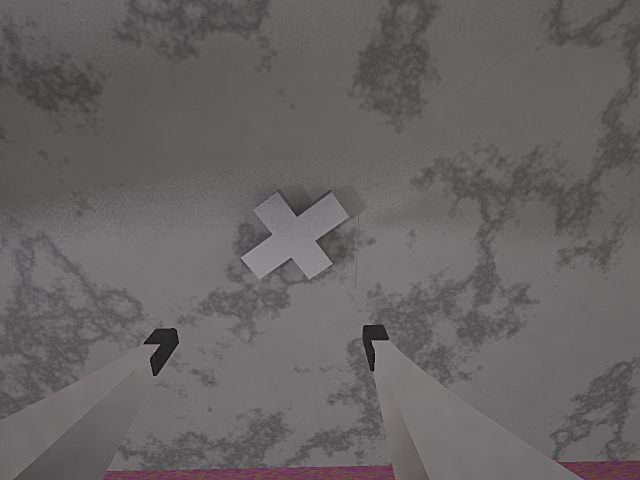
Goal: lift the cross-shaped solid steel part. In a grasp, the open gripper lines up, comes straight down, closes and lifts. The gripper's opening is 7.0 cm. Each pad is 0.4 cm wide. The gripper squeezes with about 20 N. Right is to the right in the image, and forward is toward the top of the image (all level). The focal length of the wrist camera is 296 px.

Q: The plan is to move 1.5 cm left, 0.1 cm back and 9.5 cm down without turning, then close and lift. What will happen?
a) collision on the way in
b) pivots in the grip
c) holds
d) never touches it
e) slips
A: a
